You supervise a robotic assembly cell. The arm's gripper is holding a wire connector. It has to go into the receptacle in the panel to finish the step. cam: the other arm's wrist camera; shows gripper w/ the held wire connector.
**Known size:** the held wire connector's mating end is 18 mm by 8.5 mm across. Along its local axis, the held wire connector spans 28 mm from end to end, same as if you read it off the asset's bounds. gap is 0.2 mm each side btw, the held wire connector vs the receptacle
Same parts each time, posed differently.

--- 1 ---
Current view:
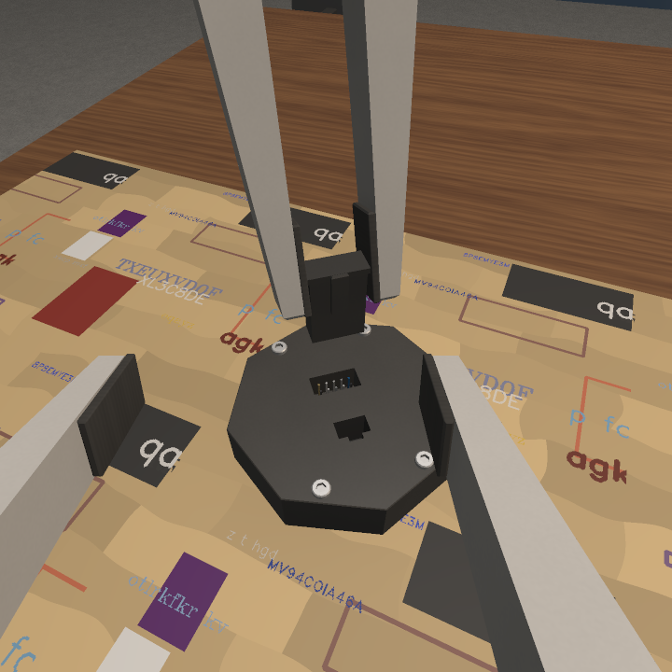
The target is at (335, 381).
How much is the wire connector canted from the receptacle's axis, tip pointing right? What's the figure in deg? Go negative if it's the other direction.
0
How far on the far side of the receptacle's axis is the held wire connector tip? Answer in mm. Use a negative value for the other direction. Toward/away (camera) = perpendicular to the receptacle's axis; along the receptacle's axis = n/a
0.0
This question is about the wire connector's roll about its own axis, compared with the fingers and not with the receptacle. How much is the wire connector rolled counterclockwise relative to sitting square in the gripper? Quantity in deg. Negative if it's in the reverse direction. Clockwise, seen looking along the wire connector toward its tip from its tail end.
0
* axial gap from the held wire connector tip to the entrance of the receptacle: 28.7 mm

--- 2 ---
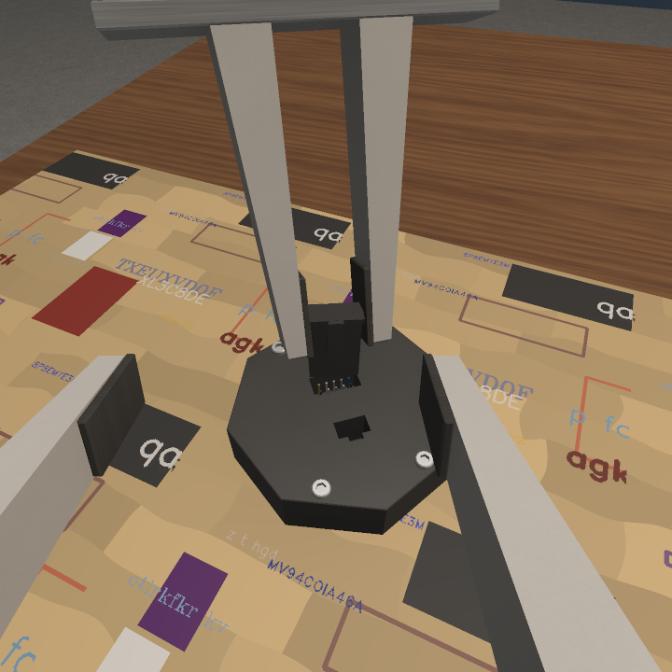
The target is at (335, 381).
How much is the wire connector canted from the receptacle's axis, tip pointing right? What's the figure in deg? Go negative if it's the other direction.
-1
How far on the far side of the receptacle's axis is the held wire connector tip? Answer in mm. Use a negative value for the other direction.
2.2
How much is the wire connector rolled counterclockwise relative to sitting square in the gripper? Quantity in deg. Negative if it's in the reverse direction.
-11
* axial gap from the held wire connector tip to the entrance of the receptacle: 5.7 mm

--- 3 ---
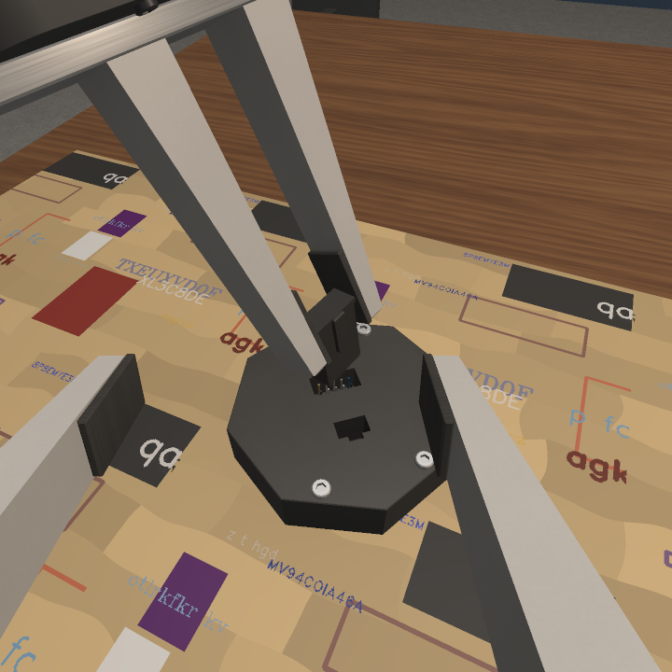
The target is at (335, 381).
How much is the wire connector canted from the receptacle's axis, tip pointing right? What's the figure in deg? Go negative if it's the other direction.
7
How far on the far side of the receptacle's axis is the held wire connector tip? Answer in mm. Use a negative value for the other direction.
-1.6
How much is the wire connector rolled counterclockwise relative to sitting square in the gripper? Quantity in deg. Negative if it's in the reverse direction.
0
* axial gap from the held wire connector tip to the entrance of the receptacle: 11.5 mm

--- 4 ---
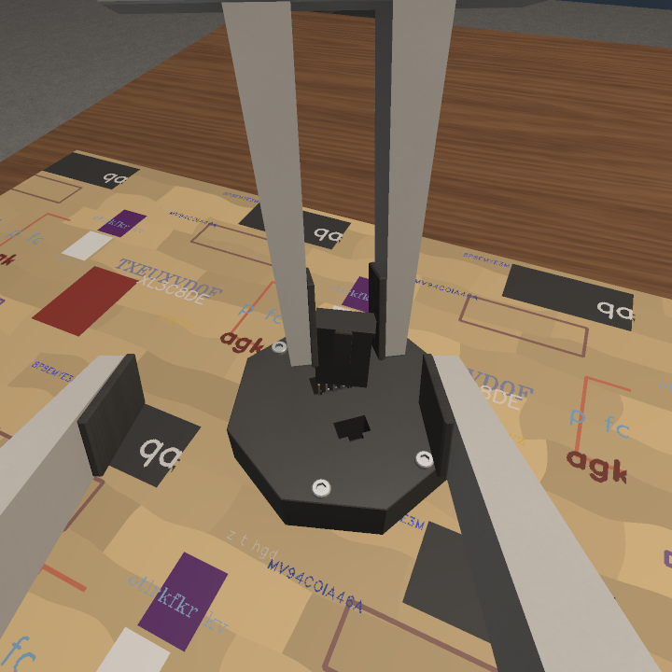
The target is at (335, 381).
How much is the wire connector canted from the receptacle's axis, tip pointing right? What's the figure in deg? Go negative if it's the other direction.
-1
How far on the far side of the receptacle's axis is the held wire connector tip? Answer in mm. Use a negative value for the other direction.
-6.9
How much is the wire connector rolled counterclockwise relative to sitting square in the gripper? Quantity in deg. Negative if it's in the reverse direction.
-16
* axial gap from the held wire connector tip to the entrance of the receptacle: 12.1 mm

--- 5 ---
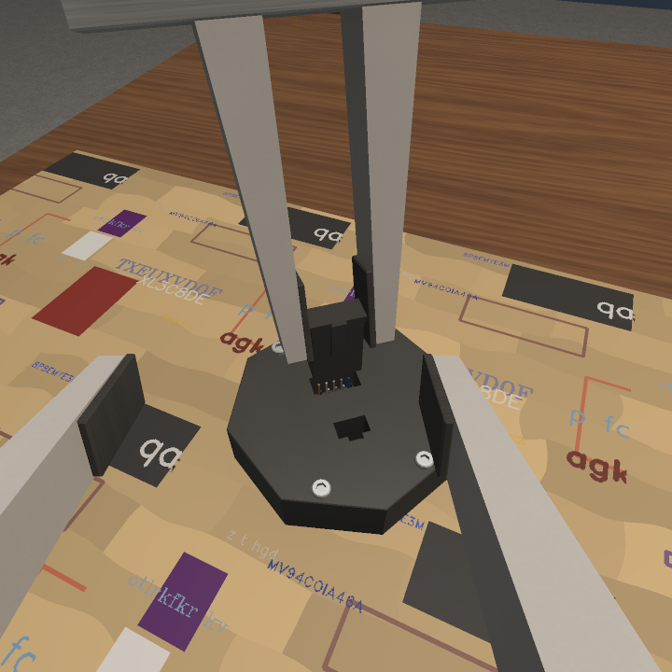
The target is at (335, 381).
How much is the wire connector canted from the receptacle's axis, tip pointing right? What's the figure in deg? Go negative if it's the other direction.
0
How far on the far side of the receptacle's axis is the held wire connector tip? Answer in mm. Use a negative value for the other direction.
-0.1
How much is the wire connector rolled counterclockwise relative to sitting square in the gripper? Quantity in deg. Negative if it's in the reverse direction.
0
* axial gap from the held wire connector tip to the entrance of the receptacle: 8.7 mm

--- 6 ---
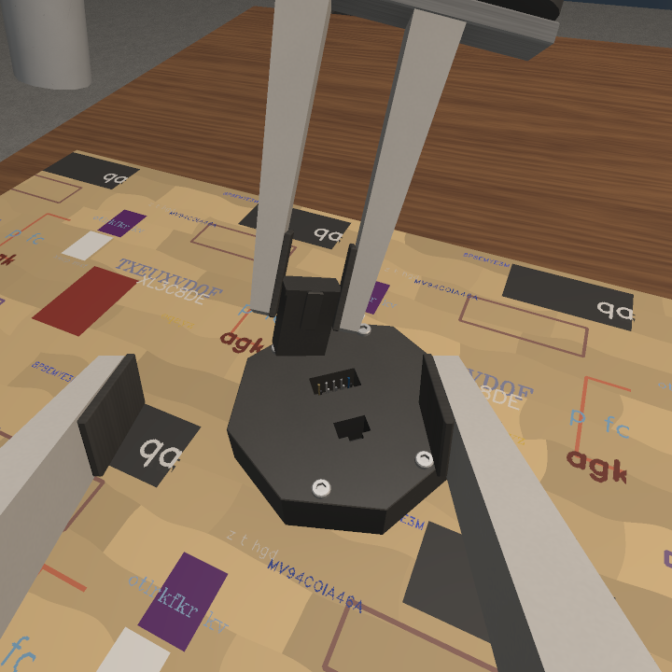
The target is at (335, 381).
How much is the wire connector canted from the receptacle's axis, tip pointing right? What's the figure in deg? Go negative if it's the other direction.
-13
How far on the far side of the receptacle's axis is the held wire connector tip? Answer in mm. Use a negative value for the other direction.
4.5
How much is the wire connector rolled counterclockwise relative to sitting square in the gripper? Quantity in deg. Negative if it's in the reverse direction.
19
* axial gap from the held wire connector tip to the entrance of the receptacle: 14.6 mm

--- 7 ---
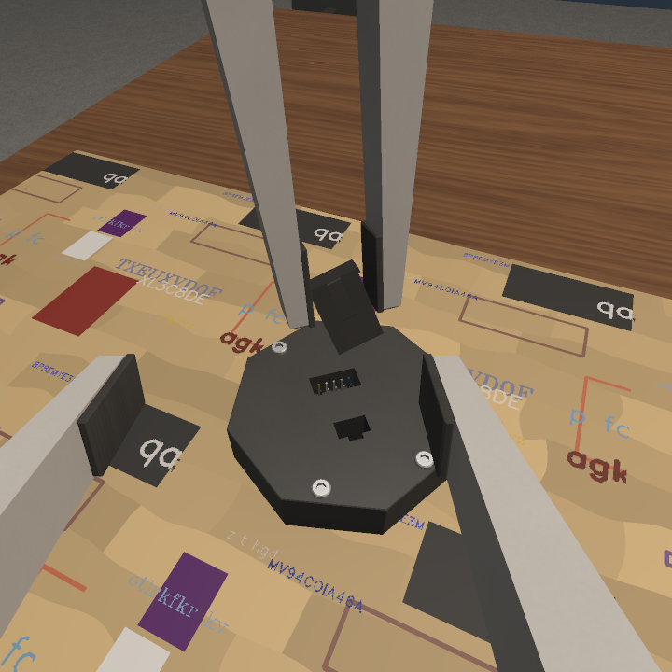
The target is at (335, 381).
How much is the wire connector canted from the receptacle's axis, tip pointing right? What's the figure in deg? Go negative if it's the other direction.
23
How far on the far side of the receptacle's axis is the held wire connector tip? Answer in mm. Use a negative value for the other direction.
8.0
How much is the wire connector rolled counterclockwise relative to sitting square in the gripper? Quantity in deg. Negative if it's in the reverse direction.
-3
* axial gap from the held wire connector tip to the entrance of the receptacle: 15.5 mm

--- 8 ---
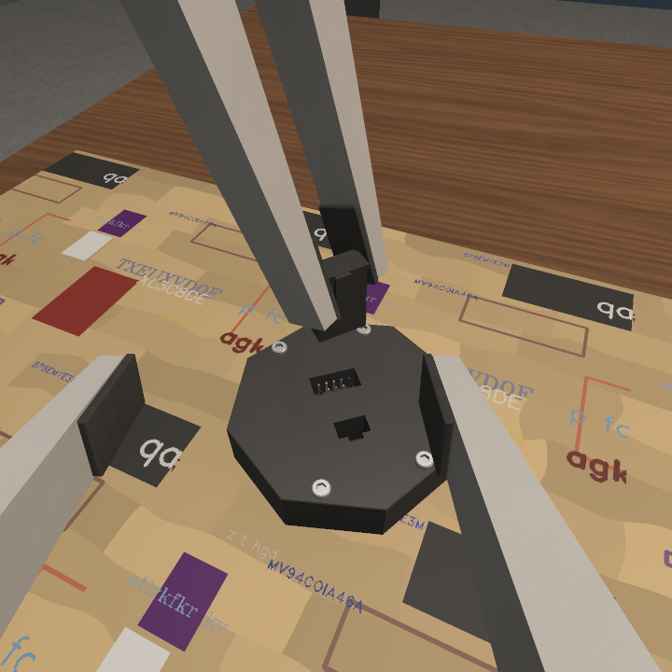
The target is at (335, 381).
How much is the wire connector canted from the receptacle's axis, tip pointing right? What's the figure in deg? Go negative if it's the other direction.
2
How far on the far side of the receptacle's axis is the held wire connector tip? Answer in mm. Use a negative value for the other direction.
6.2
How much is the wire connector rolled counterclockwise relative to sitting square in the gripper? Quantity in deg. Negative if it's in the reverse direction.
-28
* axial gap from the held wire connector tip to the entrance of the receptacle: 23.7 mm
